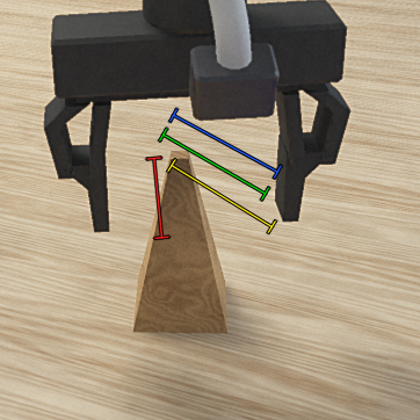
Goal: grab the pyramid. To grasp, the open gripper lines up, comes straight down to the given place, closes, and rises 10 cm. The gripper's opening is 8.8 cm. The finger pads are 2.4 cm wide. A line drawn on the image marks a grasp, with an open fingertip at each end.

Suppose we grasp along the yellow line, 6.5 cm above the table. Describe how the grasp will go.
It slips out as the fingers close.
